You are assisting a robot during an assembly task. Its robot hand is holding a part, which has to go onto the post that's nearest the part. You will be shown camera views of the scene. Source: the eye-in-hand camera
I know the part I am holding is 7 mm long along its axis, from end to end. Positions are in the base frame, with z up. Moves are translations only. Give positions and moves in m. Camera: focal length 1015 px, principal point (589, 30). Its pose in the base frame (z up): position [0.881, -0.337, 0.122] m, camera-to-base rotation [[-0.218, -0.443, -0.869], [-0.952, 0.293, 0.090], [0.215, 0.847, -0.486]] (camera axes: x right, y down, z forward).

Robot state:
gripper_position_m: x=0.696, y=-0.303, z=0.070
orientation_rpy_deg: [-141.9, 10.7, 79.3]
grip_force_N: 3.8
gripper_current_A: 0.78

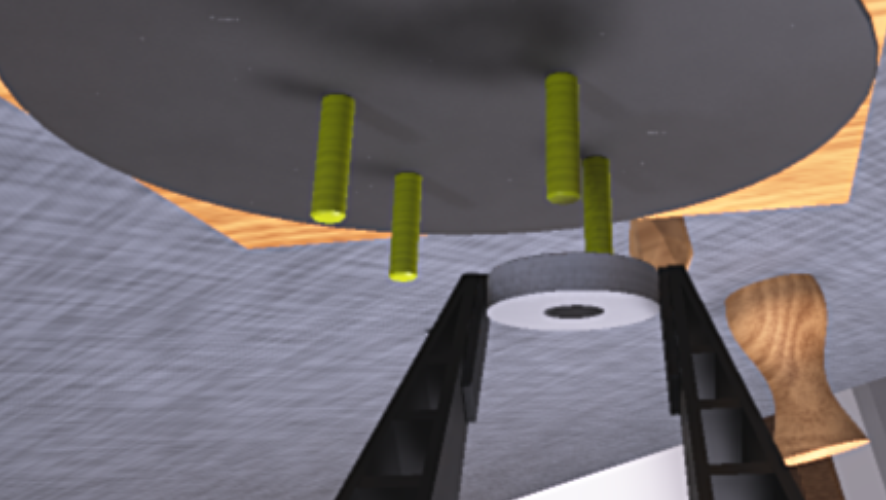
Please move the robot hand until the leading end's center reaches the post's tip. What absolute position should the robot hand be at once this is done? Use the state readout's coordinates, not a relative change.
x=0.696, y=-0.304, z=0.055

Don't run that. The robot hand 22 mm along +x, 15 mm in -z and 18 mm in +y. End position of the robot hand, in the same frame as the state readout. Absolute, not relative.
x=0.718, y=-0.285, z=0.055
